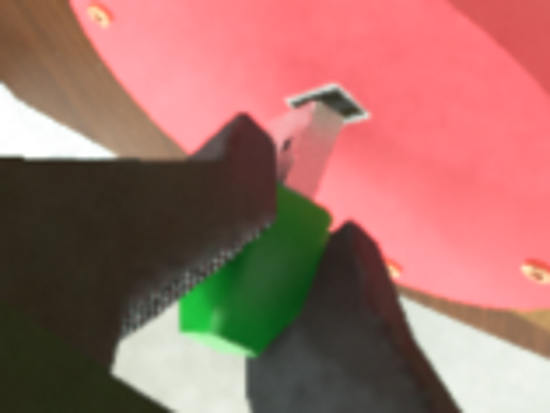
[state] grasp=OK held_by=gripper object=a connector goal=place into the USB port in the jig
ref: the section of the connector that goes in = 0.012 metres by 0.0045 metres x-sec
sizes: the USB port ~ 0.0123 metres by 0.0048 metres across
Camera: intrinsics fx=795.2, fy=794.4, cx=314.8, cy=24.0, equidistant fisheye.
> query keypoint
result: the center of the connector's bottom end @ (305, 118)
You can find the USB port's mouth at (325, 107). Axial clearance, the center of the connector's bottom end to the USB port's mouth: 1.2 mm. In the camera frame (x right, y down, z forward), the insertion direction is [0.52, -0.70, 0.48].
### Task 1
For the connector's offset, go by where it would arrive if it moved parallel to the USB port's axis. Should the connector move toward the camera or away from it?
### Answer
toward
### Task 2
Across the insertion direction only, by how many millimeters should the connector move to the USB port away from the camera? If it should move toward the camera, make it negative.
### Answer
-3.6 mm
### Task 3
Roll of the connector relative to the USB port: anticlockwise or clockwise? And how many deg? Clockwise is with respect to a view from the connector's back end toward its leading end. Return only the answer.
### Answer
0°
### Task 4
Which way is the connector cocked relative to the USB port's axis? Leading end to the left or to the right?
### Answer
Left
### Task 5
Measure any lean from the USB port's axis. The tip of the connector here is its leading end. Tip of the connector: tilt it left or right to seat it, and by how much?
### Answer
Right by 13°
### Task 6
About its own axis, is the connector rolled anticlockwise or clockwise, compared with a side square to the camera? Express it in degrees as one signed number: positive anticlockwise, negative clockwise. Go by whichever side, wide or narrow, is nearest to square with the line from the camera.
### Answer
-24
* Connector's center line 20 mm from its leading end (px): (248, 263)
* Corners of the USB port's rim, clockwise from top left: (289, 102), (337, 87), (366, 113), (315, 126)
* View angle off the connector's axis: 65°
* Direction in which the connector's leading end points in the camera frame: [0.32, -0.79, 0.53]
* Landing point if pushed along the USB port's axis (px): (310, 111)
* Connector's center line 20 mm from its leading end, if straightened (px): (214, 247)
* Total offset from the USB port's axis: 3.8 mm
